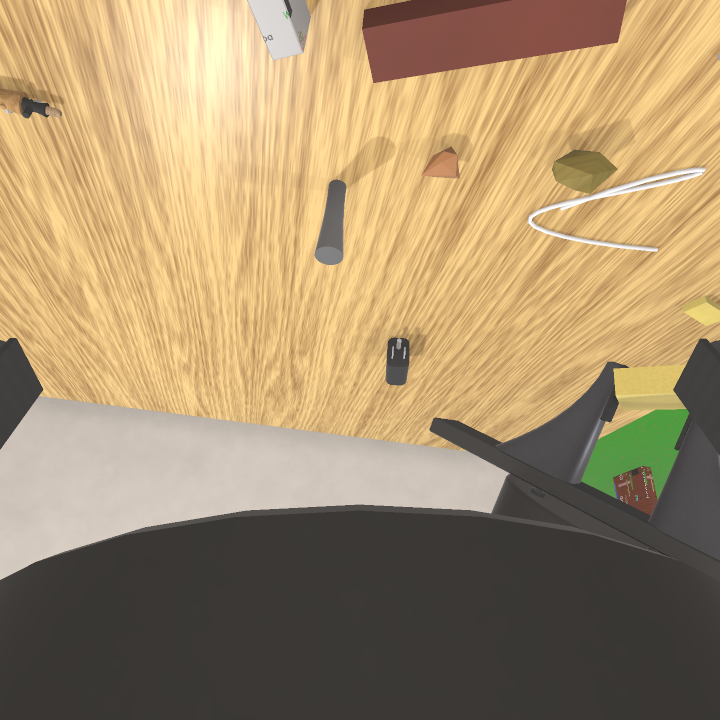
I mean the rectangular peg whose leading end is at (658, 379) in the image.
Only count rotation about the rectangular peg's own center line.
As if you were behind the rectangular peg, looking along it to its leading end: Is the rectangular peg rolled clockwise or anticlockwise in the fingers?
Clockwise
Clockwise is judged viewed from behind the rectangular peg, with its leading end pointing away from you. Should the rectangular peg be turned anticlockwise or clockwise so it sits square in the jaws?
Anticlockwise
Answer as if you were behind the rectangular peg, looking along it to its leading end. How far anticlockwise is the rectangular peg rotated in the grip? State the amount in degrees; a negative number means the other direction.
-25
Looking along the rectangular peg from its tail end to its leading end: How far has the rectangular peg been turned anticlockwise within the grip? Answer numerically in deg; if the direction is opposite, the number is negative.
-25
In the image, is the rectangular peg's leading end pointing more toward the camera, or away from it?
Toward
